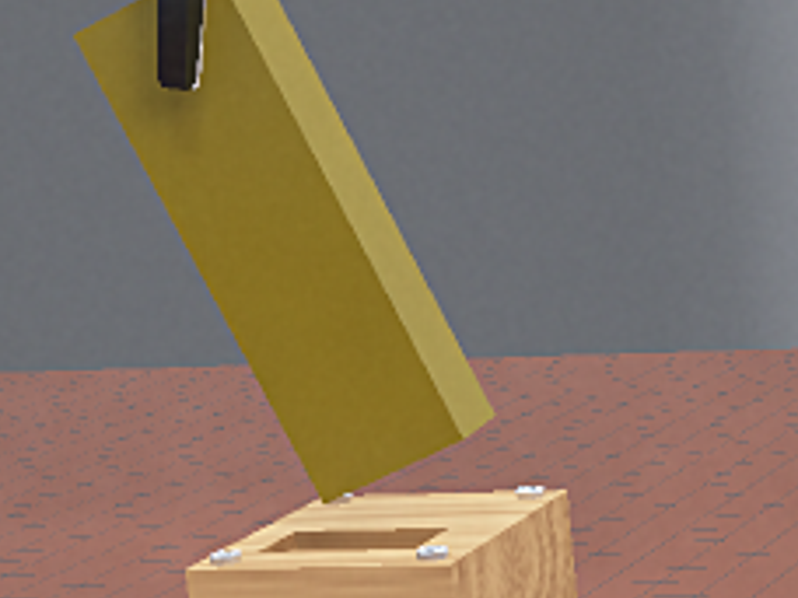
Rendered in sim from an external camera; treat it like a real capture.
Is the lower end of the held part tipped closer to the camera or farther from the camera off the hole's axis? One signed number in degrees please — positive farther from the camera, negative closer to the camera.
-5
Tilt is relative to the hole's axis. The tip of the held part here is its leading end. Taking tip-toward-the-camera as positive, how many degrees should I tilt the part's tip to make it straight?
-5 degrees
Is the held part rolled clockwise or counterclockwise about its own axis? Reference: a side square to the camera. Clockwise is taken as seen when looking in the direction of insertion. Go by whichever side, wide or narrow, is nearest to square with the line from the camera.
Clockwise
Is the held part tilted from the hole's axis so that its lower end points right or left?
Right
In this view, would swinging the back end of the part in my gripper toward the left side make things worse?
Yes
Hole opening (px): (354, 539)
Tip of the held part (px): (410, 460)
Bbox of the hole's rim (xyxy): [256, 527, 450, 552]
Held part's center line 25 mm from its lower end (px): (346, 339)
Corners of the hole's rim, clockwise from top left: (256, 552), (295, 531), (450, 527), (415, 548)
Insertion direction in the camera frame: [0.08, 0.98, 0.19]
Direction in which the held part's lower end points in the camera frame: [0.45, 0.88, 0.15]
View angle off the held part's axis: 85°
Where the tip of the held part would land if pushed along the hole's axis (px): (417, 533)
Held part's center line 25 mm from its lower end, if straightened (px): (396, 326)
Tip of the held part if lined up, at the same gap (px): (346, 466)
